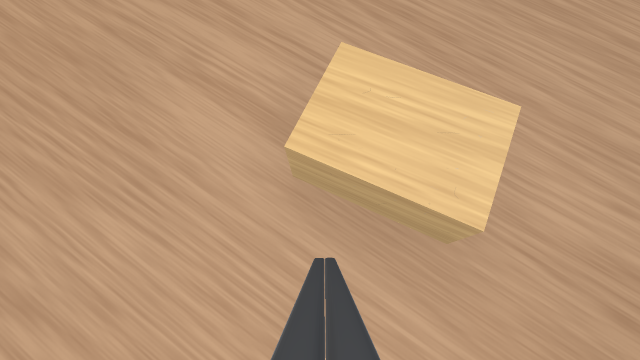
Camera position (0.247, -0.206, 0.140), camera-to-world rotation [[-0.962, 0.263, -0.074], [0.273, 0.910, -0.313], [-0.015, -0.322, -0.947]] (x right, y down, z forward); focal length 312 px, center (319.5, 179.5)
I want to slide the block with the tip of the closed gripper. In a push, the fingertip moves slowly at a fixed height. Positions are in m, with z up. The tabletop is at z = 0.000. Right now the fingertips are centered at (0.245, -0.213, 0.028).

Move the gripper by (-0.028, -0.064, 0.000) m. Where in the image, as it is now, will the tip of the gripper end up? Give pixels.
(345, 94)

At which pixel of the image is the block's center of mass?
(395, 145)

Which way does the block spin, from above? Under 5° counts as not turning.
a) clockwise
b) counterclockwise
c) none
a
